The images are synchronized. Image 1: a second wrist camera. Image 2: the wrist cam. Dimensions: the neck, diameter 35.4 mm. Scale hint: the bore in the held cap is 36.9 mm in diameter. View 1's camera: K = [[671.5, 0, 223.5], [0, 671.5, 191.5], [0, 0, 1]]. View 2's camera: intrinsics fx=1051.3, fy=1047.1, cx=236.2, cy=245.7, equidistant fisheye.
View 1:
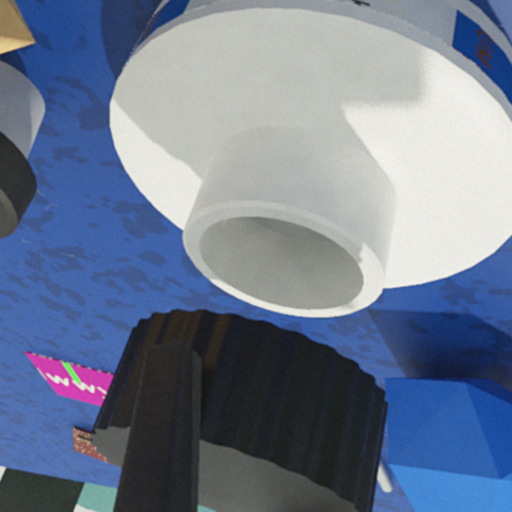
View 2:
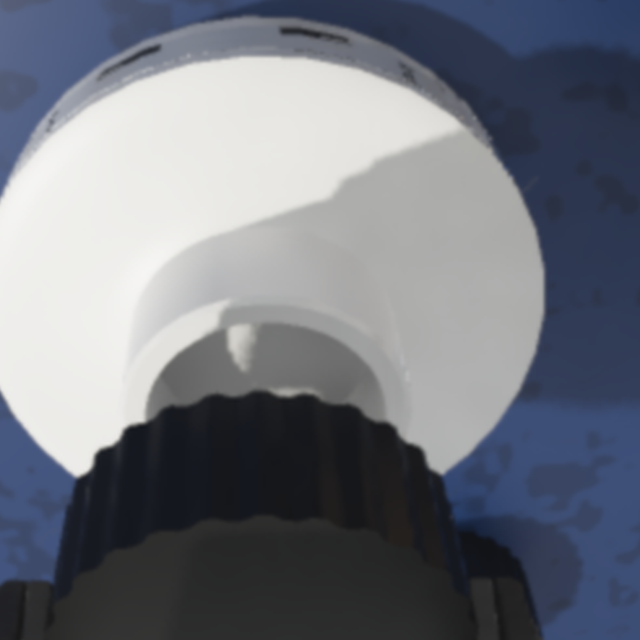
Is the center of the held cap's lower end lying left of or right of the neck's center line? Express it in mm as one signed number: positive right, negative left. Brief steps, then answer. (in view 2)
Leading end at (259, 541), neck at (265, 422)
Gap along the axis ≈ 19.5 mm
Pushed straight on, it lands at (256, 425)
Its miss has a component of 9.4 px left
Scale that way ≈ 8.35 px/mm
Offset = 9.4 / 8.35 = 1.1 mm
So: -1.1
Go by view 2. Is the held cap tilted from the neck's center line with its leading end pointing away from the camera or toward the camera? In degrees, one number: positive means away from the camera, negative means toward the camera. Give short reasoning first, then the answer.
If it were straight, the held cap would be seen about 46° from end-on
It's seen about 46° from end-on
Its rear end leans 46 - 46 = 0°
So: 0
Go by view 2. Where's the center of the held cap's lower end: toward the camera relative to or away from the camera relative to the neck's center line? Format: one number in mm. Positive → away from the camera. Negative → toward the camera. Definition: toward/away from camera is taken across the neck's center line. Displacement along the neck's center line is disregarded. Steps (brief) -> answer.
View 2: leading end at (259, 541), neck at (265, 422)
View 1: leading end at (254, 375), neck at (279, 267)
Let g be the gap along the axis, d the offset away from view 2's camera, and s the offset to the right in view 2
s ≈ -1.1 mm
In view 2 it looks 12.7 mm out along the axis: 0.64 g + 0.77 d + 0.01 s = 12.7
In view 1 it looks 17.4 mm out along the axis: 0.87 g - 0.24 d - 0.43 s = 17.4
Solving: g = 19.5 mm, d = 0.3 mm
So: 0.3
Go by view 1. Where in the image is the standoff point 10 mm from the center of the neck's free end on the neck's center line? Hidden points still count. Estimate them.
(264, 318)
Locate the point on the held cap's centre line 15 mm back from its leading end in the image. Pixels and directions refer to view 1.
(228, 473)
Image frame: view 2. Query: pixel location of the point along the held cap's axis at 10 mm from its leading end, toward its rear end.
(260, 613)
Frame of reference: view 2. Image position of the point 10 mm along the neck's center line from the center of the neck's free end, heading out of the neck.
(267, 478)
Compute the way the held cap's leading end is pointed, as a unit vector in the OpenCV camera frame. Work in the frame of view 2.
[0.00, -0.50, 0.87]
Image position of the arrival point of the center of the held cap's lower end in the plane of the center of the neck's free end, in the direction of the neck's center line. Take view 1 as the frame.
(283, 270)
